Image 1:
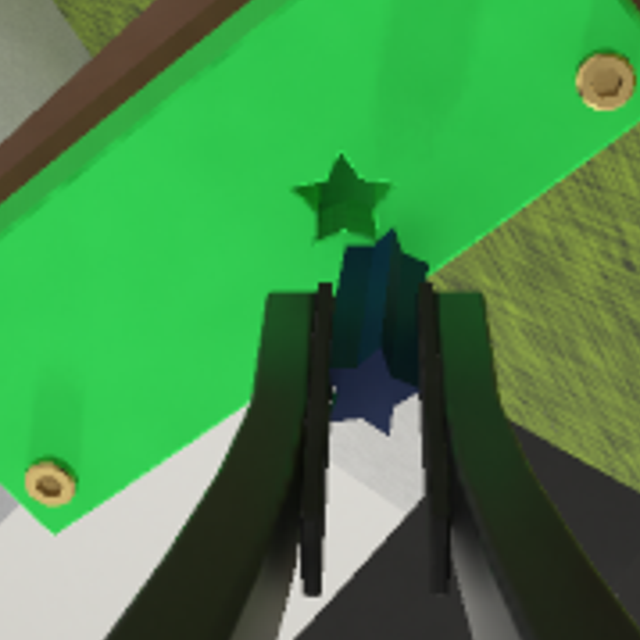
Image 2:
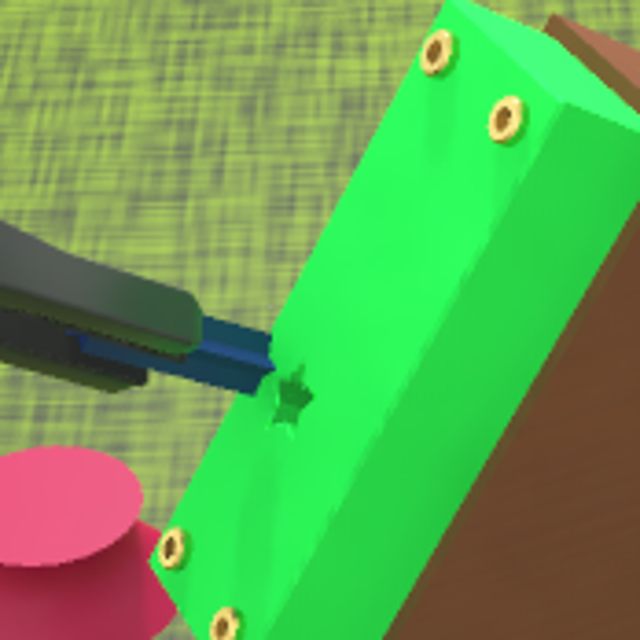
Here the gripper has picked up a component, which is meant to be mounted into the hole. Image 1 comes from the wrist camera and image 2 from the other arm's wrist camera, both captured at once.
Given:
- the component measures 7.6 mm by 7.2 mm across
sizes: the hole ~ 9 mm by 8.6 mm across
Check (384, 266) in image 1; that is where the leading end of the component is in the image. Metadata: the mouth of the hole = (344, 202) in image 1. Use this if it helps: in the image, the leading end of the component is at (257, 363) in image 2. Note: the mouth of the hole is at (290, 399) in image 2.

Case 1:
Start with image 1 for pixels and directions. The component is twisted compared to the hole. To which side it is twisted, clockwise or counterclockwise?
Clockwise
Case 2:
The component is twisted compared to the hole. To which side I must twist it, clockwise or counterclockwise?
Counterclockwise
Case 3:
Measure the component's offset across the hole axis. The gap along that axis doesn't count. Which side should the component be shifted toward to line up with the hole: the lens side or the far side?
the lens side
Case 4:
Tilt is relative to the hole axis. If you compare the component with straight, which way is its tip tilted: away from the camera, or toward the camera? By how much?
Away from the camera, 2 degrees
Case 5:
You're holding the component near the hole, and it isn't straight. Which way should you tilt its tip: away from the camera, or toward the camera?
toward
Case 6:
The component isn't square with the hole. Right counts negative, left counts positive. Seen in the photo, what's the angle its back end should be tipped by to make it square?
-2°
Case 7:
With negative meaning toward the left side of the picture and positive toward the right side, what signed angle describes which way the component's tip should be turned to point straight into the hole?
-2°
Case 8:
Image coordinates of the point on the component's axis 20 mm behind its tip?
(371, 367)
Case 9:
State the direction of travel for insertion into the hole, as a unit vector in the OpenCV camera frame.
[0.02, -0.28, 0.96]
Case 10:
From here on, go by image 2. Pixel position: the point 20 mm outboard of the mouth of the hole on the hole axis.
(146, 358)
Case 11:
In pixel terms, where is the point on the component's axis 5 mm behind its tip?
(223, 354)
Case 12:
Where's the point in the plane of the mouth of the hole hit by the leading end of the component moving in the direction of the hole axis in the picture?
(271, 367)
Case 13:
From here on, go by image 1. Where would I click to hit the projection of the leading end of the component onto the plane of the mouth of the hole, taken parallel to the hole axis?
(384, 257)
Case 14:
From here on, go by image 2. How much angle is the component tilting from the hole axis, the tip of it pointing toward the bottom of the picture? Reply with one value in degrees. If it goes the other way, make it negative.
-1
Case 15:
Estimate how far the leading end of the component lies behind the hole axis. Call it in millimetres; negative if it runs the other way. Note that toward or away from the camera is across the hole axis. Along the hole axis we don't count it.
5.7
